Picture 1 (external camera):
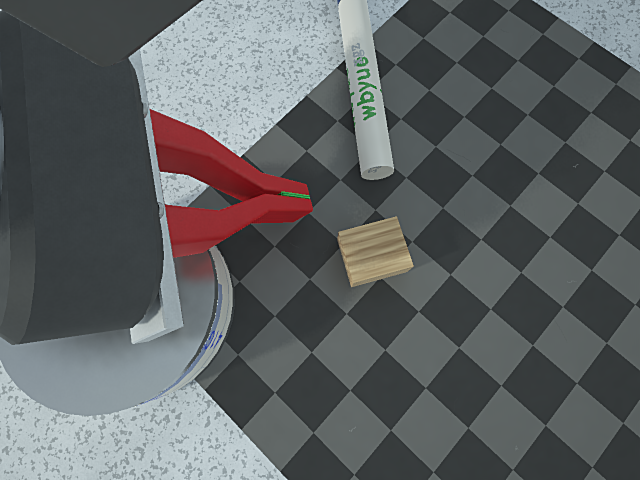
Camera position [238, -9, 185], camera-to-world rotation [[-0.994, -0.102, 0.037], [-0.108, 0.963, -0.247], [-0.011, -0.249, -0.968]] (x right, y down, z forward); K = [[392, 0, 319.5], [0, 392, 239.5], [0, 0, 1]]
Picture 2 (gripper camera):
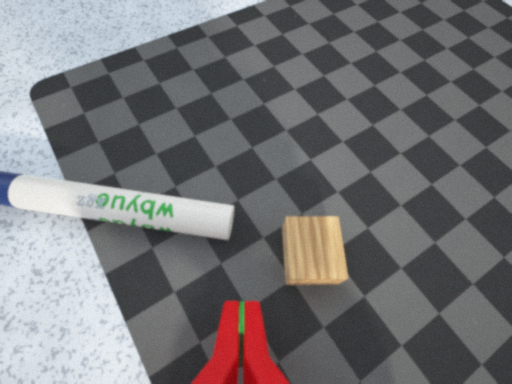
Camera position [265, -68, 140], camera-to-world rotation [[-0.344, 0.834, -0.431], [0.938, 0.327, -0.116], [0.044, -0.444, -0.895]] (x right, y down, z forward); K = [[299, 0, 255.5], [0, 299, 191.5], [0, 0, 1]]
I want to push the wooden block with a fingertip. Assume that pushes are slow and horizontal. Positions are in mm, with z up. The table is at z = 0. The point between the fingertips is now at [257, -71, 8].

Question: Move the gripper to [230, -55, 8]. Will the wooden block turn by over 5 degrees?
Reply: Yes

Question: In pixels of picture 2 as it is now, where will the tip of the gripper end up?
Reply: [298, 267]

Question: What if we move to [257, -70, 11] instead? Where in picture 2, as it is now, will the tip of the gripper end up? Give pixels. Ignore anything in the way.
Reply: [243, 317]
